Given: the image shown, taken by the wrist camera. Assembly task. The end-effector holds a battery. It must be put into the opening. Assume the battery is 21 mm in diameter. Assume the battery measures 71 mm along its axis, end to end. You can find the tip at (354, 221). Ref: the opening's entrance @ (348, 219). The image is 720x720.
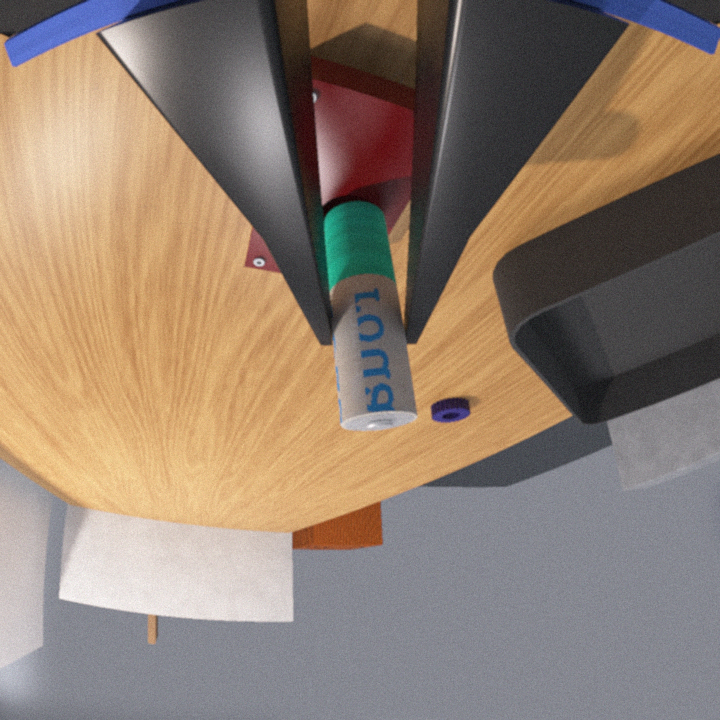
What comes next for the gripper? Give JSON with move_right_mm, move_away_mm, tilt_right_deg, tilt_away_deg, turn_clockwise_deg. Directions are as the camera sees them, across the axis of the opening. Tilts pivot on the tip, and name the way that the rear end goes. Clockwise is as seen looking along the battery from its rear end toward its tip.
{"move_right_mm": -2.2, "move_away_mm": 2.1, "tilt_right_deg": -4, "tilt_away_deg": -8, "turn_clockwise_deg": 0}
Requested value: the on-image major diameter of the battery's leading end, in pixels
61 px
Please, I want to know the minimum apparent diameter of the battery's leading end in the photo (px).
39 px
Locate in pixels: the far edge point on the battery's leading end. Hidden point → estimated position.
(354, 240)
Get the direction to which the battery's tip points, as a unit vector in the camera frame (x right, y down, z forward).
[-0.11, -0.93, 0.36]
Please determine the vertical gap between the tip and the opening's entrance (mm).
3.9 mm
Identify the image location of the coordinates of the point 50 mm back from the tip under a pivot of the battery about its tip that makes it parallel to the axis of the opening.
(359, 344)
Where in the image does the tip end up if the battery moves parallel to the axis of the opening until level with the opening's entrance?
(354, 214)
